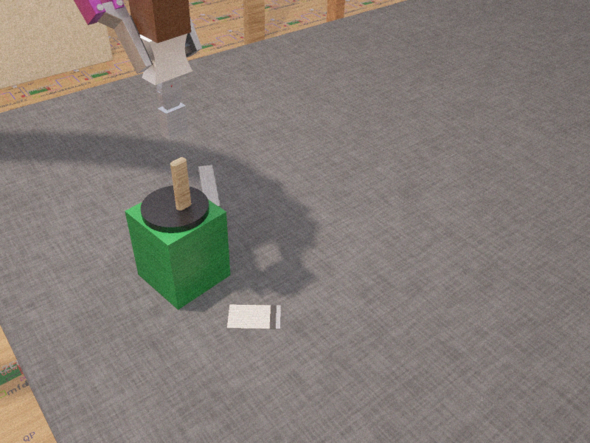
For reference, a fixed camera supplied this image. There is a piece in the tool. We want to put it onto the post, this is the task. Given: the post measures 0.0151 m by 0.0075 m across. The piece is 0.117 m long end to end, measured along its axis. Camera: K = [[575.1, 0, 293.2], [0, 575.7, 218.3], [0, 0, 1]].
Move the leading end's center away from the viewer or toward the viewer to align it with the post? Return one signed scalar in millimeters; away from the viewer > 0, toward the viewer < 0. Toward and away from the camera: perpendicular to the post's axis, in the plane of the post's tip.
0
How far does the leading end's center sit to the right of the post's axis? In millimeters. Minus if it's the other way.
0
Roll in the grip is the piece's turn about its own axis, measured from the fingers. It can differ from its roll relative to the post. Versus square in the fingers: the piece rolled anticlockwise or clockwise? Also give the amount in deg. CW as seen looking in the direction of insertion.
Anticlockwise, 3°
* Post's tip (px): (178, 160)
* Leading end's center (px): (174, 133)
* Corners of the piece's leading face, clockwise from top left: (161, 135), (180, 126), (188, 132), (169, 140)
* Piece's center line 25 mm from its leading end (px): (171, 106)
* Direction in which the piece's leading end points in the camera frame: [-0.02, 0.77, 0.63]
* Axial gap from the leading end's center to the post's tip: 27 mm
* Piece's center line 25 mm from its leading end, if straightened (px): (171, 106)
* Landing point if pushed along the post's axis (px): (178, 160)
